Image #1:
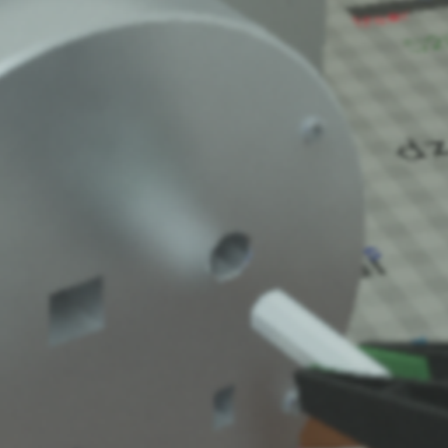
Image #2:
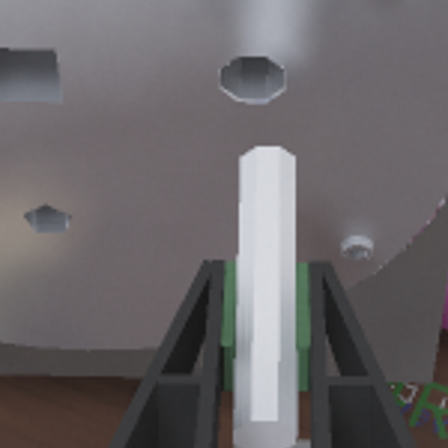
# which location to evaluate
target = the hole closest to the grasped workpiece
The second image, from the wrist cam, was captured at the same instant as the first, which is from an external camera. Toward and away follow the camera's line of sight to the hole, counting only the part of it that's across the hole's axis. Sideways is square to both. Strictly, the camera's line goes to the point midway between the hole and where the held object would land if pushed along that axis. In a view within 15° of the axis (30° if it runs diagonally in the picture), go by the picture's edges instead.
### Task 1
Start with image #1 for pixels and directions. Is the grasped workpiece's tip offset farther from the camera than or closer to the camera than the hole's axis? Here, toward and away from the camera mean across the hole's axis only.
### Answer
Farther
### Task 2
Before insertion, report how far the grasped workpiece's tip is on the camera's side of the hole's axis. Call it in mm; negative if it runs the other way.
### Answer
-7.3
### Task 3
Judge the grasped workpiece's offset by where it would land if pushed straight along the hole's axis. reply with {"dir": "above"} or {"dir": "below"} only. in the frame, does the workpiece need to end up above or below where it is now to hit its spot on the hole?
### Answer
{"dir": "above"}
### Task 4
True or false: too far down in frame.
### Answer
True
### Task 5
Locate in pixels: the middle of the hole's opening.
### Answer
(230, 255)
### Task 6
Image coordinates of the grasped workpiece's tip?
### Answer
(269, 311)
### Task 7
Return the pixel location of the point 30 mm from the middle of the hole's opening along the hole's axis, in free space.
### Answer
(333, 336)
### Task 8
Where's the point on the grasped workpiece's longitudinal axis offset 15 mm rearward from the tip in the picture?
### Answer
(322, 351)
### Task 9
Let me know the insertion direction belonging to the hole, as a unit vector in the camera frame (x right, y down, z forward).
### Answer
[-0.60, -0.38, 0.70]
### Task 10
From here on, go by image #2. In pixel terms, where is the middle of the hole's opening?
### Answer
(252, 79)
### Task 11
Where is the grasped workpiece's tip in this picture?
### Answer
(268, 164)
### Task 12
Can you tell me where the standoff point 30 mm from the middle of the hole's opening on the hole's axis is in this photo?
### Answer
(245, 251)
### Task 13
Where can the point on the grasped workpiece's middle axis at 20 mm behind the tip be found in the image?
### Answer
(266, 279)
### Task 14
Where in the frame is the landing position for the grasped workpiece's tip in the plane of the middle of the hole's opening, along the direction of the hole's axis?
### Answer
(270, 116)
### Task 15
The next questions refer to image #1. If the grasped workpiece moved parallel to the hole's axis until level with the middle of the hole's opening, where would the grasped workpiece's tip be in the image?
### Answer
(239, 287)
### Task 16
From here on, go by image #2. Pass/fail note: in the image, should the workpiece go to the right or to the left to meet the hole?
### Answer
To the left
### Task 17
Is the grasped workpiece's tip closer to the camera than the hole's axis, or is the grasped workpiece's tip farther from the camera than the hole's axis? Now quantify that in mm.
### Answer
7.6 mm farther
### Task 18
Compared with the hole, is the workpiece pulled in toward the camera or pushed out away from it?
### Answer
Pushed out
